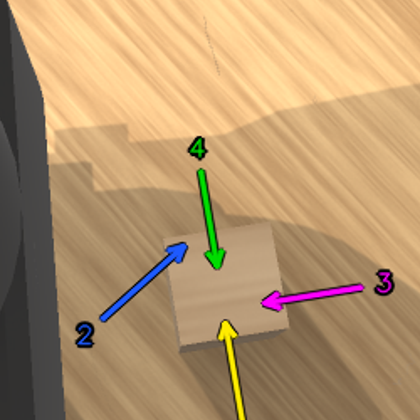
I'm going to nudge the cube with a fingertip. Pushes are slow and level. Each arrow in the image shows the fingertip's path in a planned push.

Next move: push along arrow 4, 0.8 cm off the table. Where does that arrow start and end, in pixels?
From [200, 171] to [217, 265]

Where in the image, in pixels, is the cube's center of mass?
[221, 291]

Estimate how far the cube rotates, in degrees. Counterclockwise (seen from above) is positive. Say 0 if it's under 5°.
0
